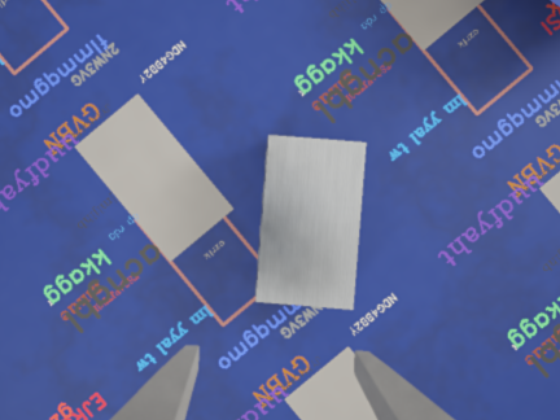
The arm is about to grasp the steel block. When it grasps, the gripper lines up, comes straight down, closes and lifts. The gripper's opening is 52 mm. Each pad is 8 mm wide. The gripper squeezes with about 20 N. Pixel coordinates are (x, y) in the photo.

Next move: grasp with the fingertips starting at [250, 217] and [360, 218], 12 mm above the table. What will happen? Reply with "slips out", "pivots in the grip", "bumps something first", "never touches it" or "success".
success
